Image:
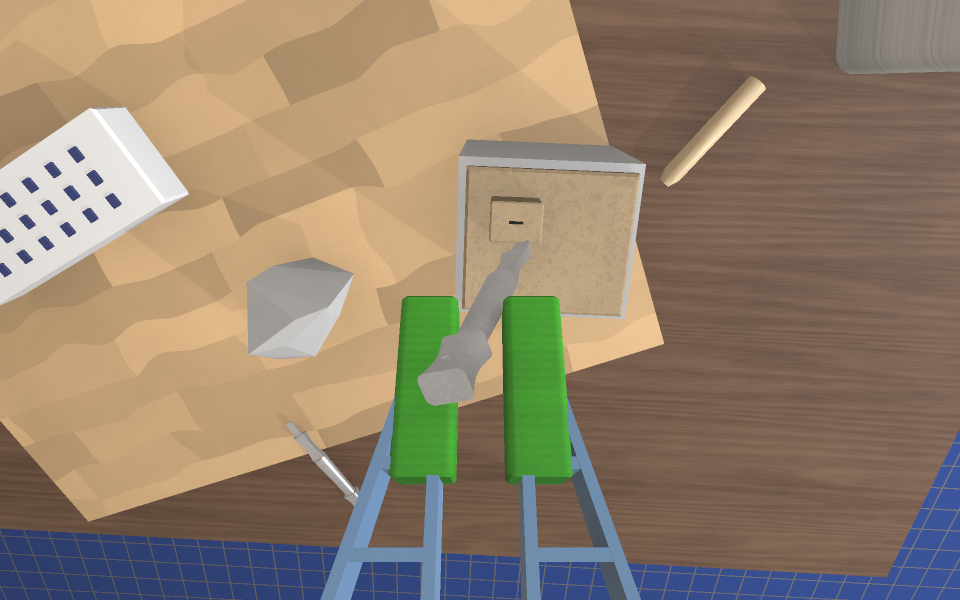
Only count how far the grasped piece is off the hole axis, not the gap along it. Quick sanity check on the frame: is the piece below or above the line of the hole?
Below
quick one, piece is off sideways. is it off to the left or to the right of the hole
to the right
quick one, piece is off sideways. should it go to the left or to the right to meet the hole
to the left
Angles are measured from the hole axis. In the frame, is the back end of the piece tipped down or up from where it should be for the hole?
down
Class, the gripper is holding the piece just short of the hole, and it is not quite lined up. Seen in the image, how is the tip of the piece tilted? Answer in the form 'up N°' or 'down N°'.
up 8°
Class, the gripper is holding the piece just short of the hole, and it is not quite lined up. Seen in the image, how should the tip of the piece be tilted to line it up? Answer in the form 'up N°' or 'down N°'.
down 8°
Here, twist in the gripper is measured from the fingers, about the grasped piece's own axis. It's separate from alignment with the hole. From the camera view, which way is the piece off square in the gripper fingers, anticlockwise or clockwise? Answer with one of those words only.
anticlockwise
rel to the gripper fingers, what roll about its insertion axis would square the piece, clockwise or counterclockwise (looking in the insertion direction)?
clockwise
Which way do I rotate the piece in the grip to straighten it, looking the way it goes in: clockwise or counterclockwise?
clockwise
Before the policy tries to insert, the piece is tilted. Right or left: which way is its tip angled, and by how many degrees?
Right, 13 degrees
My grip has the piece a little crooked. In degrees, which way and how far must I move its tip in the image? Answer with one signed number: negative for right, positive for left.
13°
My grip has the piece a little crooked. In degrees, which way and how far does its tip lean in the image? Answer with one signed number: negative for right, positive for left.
-13°
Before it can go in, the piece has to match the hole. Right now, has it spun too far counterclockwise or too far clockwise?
counterclockwise
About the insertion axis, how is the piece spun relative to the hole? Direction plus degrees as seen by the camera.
CCW 22°
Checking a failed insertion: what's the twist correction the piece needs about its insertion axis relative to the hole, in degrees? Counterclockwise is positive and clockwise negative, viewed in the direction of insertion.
-22°
